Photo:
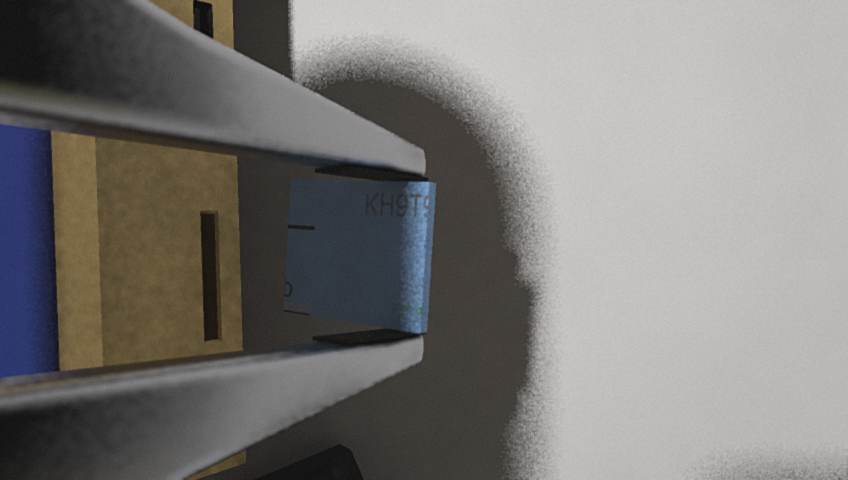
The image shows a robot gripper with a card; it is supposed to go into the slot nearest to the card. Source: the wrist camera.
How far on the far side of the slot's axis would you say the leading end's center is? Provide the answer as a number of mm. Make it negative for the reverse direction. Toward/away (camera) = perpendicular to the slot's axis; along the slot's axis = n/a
-0.8
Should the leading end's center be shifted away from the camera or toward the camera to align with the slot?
Away
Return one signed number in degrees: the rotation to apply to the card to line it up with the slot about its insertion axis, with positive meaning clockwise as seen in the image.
-3
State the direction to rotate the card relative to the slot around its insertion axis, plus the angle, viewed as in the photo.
counterclockwise, 3°
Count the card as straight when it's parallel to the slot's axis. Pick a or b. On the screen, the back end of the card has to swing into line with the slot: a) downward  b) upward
b
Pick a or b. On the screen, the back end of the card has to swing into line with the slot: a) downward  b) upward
b
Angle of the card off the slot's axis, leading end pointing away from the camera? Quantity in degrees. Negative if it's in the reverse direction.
+2
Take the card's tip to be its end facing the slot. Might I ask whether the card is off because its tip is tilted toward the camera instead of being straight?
No
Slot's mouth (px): (211, 277)
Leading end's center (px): (290, 245)
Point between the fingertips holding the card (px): (411, 255)
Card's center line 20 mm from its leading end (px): (372, 252)
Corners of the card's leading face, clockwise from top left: (290, 179), (298, 180), (291, 310), (282, 311)
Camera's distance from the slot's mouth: 17.4 cm
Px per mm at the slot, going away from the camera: 4.0
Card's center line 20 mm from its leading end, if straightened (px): (375, 245)
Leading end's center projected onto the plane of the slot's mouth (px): (209, 244)
